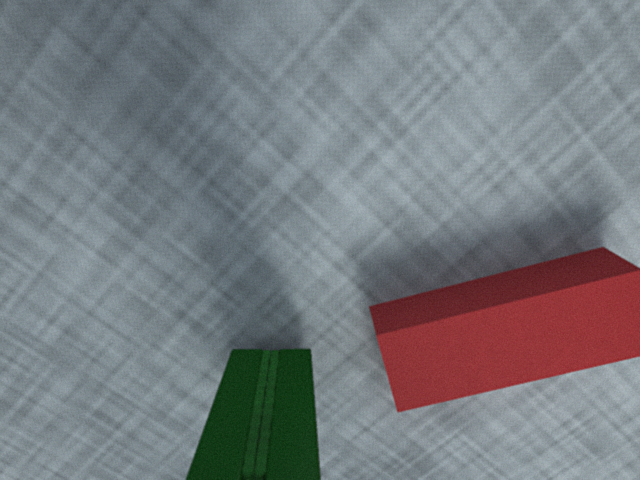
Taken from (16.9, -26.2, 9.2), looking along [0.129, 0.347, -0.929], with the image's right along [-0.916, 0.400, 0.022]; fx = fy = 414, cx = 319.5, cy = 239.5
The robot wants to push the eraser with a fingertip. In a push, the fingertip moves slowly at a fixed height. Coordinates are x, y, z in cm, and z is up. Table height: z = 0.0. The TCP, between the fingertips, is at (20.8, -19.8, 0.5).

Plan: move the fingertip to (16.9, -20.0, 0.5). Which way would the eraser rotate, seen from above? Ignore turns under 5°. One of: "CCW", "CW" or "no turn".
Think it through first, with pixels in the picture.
The push goes from (272, 381) to (410, 322).
In the picture, it goes mostly right.
The center of mass is at (499, 330). Projected to the push's height, it's at (497, 326).
The push's line passes above the center of mass.
Pushing right, above the center of mass, turns it clockwise.
Answer: CW
